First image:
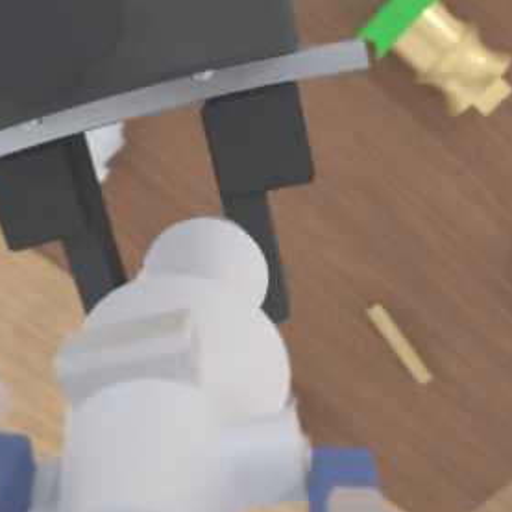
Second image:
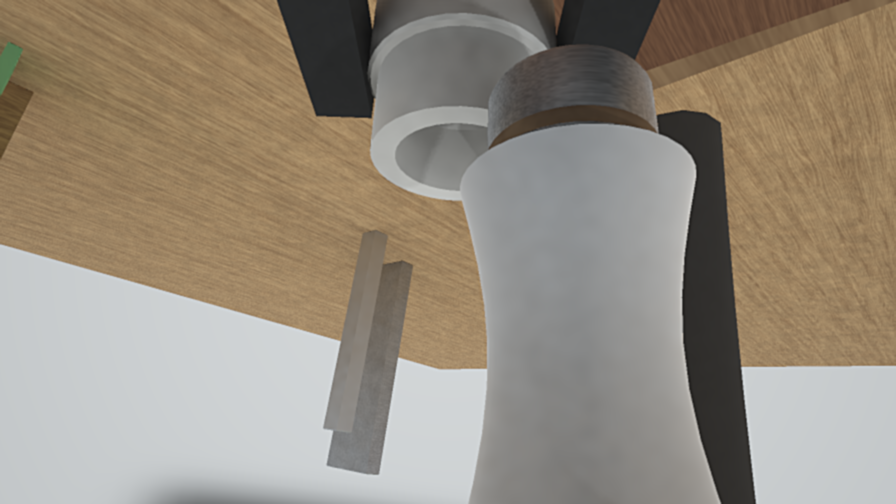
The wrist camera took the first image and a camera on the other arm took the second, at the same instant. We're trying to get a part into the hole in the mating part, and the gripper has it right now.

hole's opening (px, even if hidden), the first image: (179, 337)
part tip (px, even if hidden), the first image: (211, 256)
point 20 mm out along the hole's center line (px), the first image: (165, 390)
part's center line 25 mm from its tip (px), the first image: (195, 313)
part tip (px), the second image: (567, 100)
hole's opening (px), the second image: (459, 160)
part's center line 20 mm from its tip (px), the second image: (577, 281)
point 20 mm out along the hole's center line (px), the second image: (453, 303)
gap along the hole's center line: 2 mm
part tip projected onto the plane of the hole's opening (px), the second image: (566, 84)
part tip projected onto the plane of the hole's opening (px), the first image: (212, 252)
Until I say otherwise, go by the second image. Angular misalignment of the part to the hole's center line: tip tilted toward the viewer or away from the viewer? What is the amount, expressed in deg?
1° away
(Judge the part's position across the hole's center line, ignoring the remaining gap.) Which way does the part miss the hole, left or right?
right
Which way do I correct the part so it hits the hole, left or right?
left
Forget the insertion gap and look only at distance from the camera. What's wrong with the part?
Too close to the camera.
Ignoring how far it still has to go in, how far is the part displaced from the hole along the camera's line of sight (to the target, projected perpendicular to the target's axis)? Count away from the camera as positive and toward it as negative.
-15 mm
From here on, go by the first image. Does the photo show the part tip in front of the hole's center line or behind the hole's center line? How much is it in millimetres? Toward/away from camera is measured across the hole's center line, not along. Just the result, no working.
20 mm in front
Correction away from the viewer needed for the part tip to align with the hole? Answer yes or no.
yes
